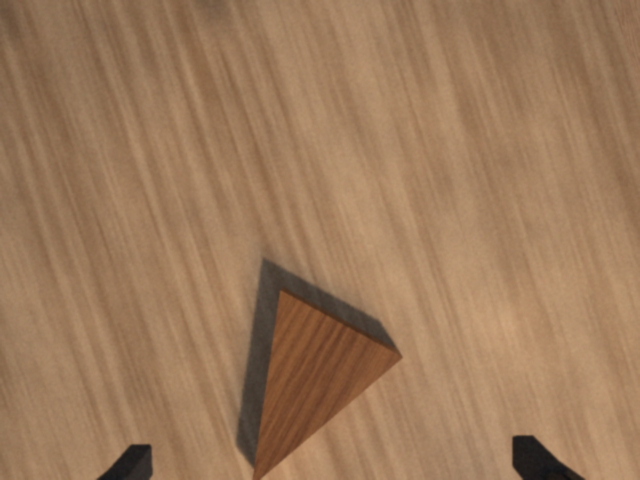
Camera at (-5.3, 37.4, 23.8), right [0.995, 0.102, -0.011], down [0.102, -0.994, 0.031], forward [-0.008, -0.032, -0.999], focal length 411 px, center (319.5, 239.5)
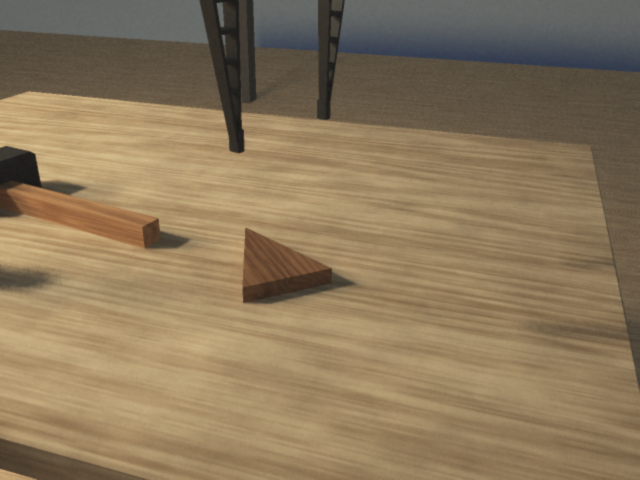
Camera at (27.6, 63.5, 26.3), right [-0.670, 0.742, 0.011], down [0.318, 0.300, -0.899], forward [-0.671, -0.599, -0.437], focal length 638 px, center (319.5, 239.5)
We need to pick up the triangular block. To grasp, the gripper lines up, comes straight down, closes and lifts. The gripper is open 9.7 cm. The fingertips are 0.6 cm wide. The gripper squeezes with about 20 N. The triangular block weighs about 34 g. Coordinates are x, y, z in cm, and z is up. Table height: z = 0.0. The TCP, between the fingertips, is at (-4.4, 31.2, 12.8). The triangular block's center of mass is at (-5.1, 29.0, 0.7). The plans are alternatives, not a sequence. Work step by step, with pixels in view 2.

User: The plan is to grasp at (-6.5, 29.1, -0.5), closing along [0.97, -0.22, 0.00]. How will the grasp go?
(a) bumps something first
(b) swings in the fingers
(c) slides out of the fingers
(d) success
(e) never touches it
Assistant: Open fingertips: (235, 289) and (331, 258)
Their height above the table: -0.5 cm
Way in: a finger hits the table at (227, 284).
Answer: a

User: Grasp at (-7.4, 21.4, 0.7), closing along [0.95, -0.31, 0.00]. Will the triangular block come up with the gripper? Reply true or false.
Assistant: Open fingertips: (183, 242) and (279, 221)
Their height above the table: 0.7 cm
Way in: clear.
Between the pads: nothing. They close 0.7 cm to the side of it.
Answer: false

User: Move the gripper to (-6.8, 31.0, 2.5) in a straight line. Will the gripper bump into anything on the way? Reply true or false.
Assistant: Path of the gripper's tip: (283, 133) to (302, 248)
Height above the table: 12.8 cm to 2.5 cm
Nothing is in the way.
Answer: false
